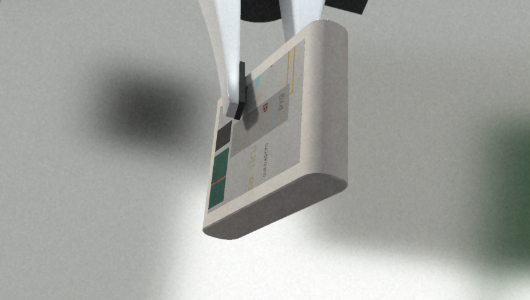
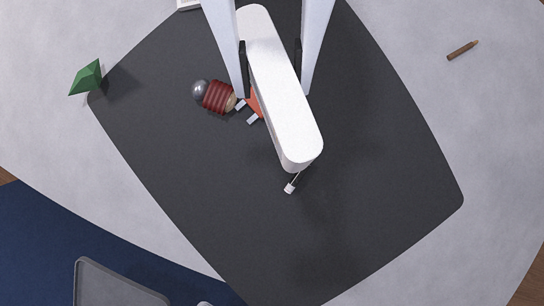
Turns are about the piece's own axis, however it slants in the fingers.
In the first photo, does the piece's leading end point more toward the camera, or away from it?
Toward
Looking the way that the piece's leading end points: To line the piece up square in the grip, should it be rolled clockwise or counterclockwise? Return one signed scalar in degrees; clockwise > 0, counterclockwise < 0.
18
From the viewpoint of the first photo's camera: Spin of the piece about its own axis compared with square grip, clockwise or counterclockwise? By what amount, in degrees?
Clockwise, 18°
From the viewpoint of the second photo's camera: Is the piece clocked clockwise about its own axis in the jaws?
No
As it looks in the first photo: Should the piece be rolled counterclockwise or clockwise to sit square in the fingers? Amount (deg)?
Counterclockwise, 18°
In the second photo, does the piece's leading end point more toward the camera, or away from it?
Away
